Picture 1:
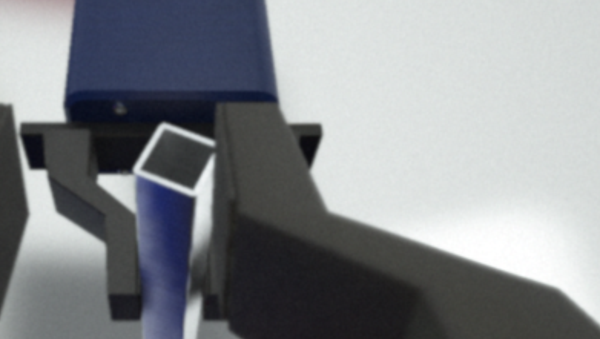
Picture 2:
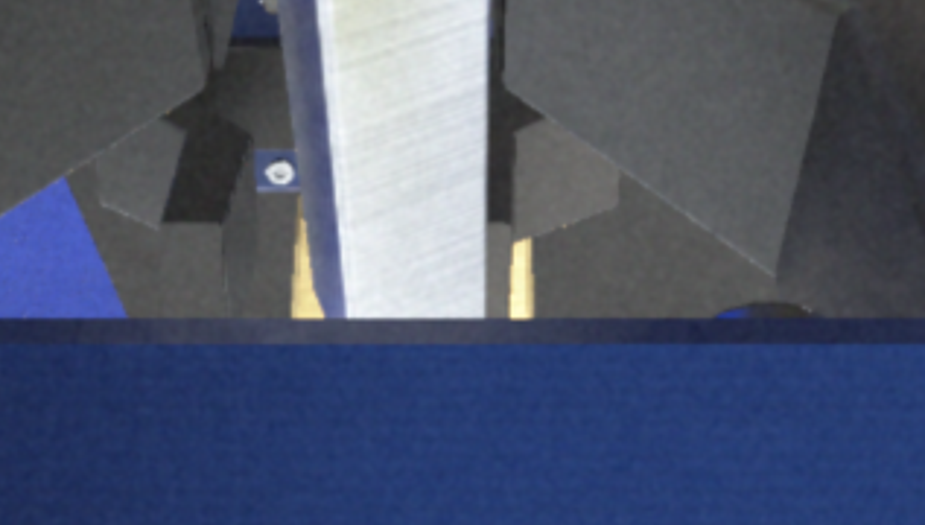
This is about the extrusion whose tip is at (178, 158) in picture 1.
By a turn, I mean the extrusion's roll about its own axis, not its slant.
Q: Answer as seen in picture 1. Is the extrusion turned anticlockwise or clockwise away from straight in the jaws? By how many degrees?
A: Clockwise, 25 degrees
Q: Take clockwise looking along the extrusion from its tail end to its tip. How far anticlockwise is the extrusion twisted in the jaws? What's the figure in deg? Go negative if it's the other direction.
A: 25
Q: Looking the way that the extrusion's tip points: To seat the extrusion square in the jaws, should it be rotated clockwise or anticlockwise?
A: Clockwise
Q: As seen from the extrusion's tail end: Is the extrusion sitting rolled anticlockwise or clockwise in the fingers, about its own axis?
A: Anticlockwise
